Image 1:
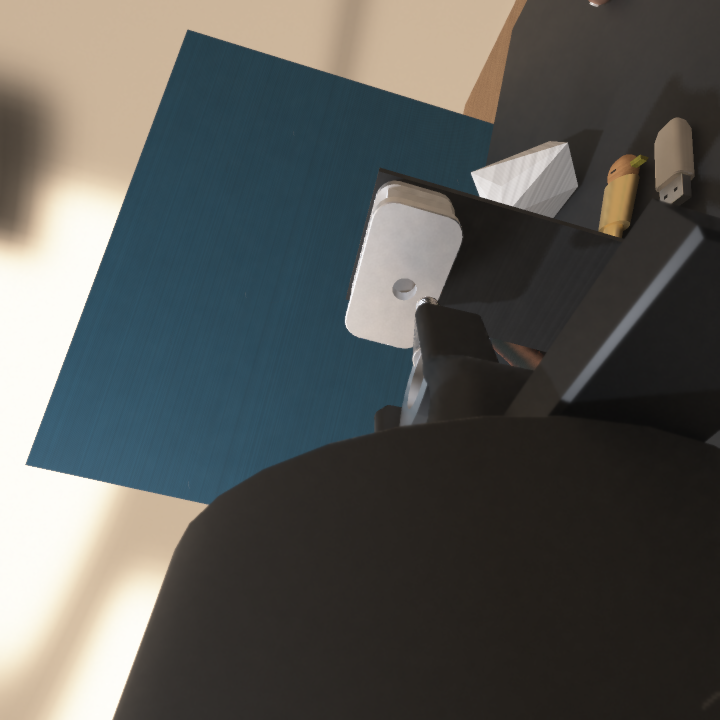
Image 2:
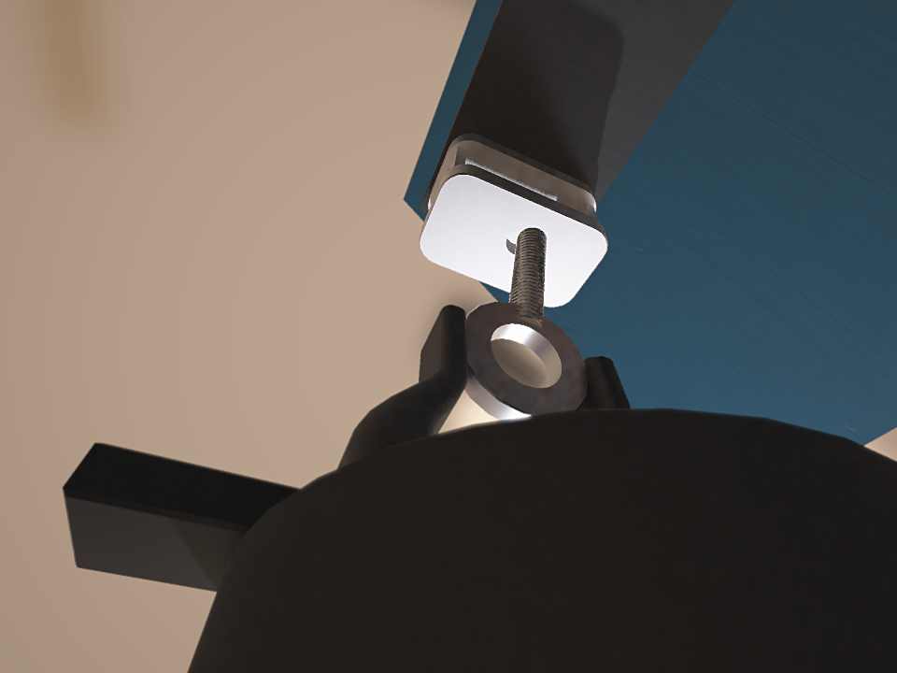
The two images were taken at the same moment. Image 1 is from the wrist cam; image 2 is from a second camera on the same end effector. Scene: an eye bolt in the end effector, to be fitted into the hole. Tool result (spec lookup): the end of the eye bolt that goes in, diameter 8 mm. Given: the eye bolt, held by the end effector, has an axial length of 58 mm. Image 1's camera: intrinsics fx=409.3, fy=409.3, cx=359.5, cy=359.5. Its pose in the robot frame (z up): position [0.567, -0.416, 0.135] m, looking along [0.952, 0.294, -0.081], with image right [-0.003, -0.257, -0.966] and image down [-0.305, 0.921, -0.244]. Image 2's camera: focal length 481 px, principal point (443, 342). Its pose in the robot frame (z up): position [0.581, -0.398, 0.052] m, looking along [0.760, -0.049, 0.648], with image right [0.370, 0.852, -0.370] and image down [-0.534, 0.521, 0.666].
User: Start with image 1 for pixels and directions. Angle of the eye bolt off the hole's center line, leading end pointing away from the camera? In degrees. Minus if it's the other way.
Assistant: 4.9

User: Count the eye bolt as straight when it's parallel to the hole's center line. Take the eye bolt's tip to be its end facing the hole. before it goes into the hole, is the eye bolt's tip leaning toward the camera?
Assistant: no
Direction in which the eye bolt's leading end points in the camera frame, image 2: [0.18, -0.70, 0.69]

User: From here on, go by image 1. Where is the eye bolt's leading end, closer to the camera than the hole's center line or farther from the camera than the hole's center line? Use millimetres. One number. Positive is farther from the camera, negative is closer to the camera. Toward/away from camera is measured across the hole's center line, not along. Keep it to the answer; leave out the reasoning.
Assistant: 2

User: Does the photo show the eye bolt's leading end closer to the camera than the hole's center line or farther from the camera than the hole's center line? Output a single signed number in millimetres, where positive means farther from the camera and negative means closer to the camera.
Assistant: 2
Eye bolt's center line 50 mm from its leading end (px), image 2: (518, 385)

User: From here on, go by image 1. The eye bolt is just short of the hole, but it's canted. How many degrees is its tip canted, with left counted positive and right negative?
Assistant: -3.2°

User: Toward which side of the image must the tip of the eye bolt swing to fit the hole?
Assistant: Left
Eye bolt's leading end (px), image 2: (531, 239)
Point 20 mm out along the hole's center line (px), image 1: (405, 317)
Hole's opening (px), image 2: (520, 242)
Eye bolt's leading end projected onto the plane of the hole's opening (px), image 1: (425, 292)
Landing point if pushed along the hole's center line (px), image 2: (530, 220)
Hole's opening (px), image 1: (404, 289)
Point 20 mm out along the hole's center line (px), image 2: (522, 282)
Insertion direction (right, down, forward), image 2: [0.09, -0.67, 0.74]
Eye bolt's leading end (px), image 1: (427, 307)
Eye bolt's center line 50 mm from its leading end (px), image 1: (427, 395)

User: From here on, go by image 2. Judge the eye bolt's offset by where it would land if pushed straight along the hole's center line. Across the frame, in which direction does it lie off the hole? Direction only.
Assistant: right

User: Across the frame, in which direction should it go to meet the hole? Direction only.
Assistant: left
